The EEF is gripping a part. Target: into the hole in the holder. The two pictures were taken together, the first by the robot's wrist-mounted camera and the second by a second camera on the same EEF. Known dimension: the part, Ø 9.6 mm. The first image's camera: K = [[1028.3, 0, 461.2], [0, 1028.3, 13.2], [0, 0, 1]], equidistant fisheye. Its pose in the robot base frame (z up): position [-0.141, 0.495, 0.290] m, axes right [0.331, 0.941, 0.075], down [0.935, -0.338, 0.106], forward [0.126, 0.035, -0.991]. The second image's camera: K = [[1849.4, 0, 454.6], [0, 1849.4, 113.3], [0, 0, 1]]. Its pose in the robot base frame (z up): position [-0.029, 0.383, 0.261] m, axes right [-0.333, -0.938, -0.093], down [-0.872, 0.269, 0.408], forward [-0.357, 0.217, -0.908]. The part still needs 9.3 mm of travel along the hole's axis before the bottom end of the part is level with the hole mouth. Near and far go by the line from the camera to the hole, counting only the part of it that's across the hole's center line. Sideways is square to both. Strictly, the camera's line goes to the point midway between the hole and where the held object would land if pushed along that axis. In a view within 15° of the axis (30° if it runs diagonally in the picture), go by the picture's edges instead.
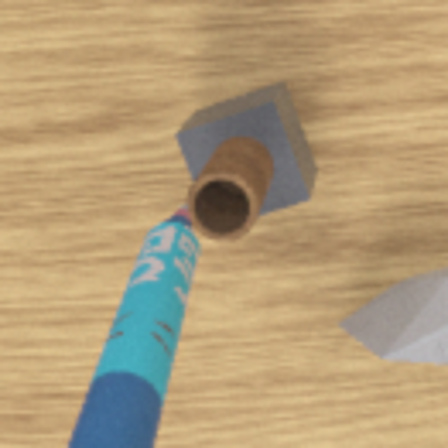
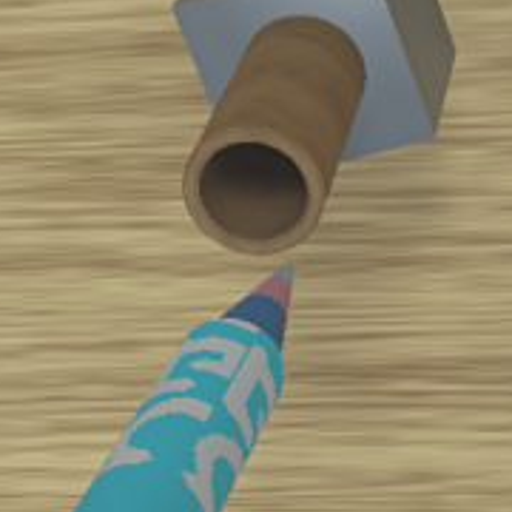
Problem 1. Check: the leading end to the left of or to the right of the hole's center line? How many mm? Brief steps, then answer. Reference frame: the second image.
Leading end at (289, 267), hole at (252, 193)
Gap along the axis ≈ 9.3 mm
Pushed straight in, it lands at (305, 222)
Its miss has a component of 60.3 px to the right
Scale that way ≈ 9.93 px/mm
Offset = 60.3 / 9.93 = 6.1 mm
Answer: right, 6.1 mm

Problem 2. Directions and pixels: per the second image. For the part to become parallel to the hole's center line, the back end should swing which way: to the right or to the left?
right

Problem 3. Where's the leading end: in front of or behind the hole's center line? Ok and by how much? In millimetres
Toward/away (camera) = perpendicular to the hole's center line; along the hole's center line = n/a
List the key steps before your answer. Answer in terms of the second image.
The second image: leading end at (289, 267), hole at (252, 193)
The first image: leading end at (185, 206), hole at (221, 207)
Let g be the gap along the axis, d the offset away from the second image's camera, and s the offset to the right in the second image
s ≈ 6.1 mm
In the second image it looks 5.1 mm out along the axis: 0.49 g + 0.87 d - 0.03 s = 5.1
In the first image it looks 3.0 mm out along the axis: 0.33 g - 0.94 d + 0.13 s = 3.0
Solving: g = 9.2 mm, d = 0.9 mm
Answer: behind, 0.9 mm

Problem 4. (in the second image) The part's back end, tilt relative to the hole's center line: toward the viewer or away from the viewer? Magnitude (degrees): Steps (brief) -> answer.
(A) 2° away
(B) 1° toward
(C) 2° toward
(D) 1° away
Leading end at (289, 267)
30 mm back along its center line: (200, 422)
If it were straight, that would be at (225, 444)
The difference has a component of 10.0 px toward the viewer
At about 10.09 px/mm, that's 10.0 / 10.09 = 1.0 mm
Its back end leans asin(1.0 / 30) = 2° that way, so its leading end points away from the viewer
Answer: C
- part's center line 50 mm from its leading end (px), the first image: (147, 327)
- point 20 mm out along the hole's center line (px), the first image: (204, 239)
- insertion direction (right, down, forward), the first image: [-0.08, -0.11, 0.99]
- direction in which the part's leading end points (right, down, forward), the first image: [-0.14, -0.17, 0.98]
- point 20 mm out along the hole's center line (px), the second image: (210, 292)
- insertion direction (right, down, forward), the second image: [0.09, -0.41, 0.91]
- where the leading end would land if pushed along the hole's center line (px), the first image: (194, 192)
